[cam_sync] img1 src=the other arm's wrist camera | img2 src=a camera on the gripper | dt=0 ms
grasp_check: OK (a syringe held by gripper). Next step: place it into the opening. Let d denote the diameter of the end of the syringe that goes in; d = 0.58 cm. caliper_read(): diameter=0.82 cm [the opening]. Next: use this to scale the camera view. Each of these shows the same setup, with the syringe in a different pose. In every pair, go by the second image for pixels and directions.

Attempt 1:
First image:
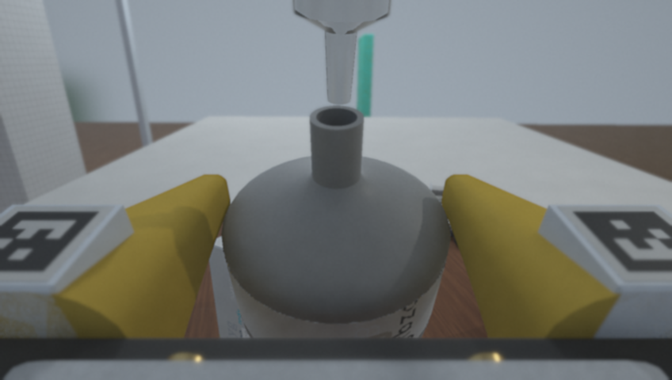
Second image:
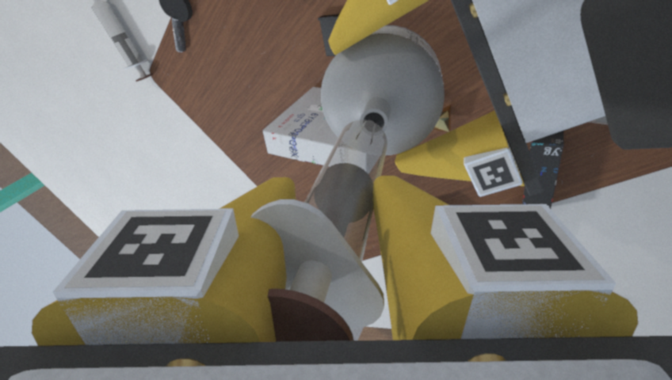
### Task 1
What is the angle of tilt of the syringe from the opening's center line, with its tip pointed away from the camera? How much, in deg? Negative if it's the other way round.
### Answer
1
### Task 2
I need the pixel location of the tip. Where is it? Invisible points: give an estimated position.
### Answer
[369, 125]
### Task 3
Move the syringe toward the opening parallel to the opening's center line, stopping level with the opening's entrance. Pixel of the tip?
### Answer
[370, 123]

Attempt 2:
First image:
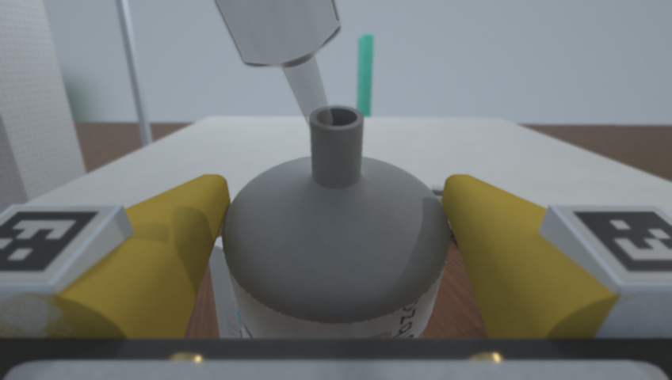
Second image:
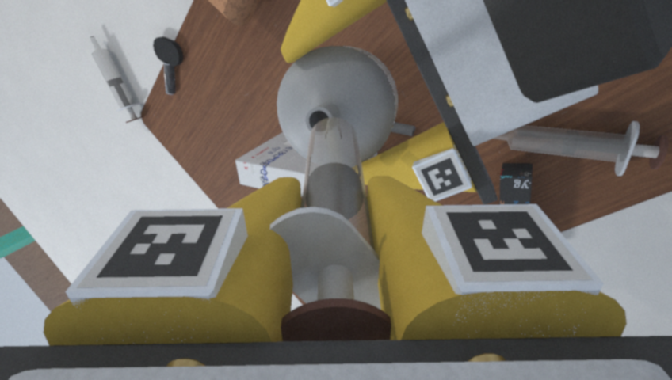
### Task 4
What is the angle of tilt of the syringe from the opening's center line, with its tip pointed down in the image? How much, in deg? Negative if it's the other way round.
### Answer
-11
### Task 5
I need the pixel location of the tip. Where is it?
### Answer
[333, 122]
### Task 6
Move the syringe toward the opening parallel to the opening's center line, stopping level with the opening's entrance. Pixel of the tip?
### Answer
[333, 122]

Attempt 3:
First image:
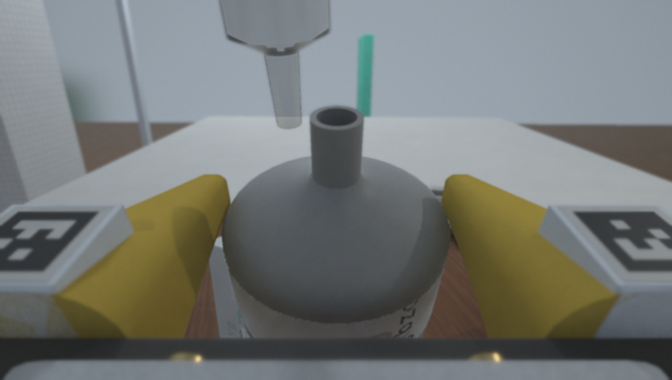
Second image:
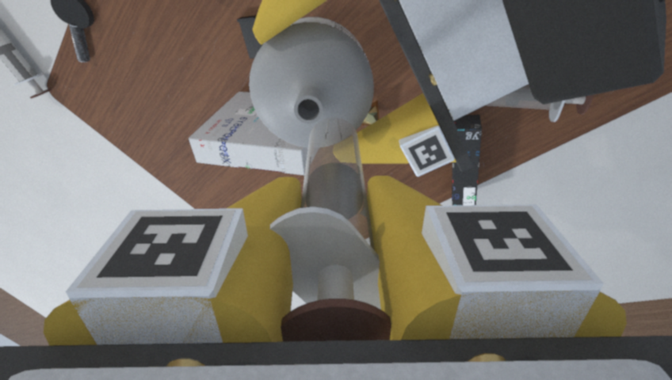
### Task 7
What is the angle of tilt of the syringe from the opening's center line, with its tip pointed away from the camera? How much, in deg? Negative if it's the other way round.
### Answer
-2
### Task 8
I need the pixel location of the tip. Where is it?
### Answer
[333, 122]
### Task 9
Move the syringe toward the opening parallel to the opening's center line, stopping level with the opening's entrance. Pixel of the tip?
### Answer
[333, 121]

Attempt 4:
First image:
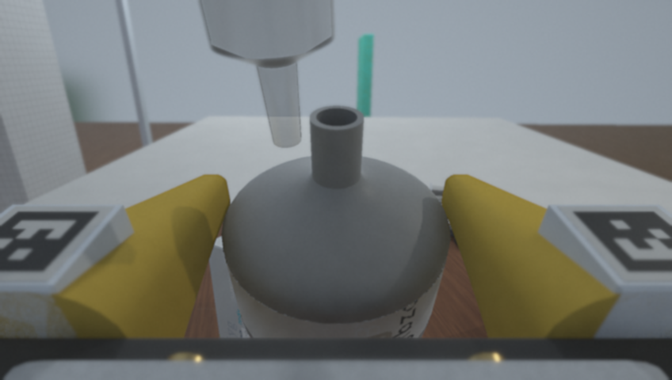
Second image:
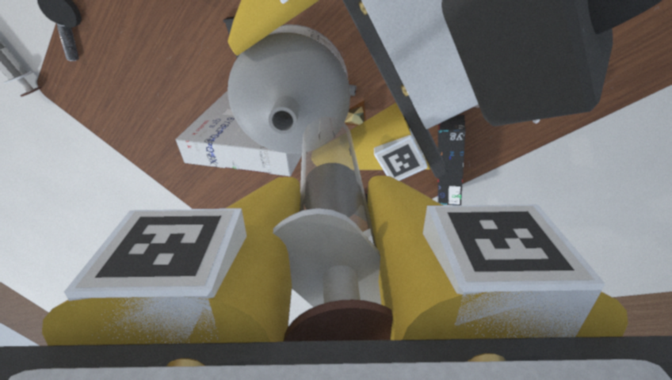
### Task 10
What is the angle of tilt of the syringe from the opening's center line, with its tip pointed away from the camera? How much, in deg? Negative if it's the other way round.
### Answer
0
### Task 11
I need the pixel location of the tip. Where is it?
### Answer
[325, 121]
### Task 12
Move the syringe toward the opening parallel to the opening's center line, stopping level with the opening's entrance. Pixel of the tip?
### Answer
[325, 119]
